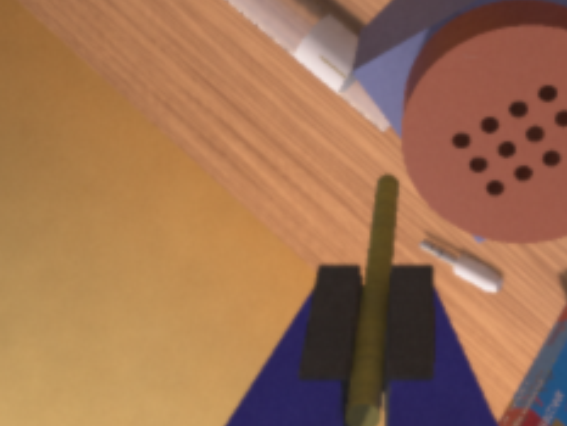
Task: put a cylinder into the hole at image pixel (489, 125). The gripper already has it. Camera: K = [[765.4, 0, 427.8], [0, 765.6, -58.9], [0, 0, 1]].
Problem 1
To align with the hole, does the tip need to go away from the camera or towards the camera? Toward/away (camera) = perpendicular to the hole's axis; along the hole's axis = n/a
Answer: away

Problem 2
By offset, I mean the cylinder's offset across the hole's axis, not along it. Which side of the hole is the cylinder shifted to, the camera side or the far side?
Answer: The camera side, 10.0 mm.

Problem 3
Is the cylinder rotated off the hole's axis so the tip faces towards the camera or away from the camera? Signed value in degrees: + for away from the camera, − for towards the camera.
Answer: +4

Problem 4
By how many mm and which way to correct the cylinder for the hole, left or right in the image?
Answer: 27.1 mm right

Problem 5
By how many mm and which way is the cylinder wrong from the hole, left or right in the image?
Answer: 27.1 mm left
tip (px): [388, 184]
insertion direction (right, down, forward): [0.00, -0.31, 0.95]
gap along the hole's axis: 40.9 mm
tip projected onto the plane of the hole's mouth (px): [395, 97]
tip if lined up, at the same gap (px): [502, 216]
